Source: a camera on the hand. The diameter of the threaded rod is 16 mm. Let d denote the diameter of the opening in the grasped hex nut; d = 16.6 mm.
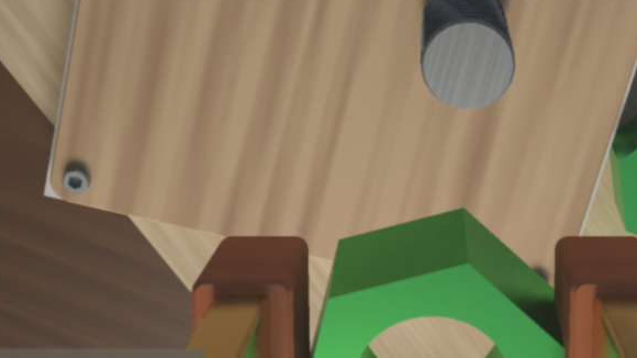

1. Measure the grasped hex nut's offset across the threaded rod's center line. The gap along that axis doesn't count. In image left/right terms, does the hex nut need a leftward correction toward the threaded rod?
No
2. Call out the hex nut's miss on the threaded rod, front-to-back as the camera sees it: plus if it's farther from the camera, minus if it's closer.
+13.4 mm
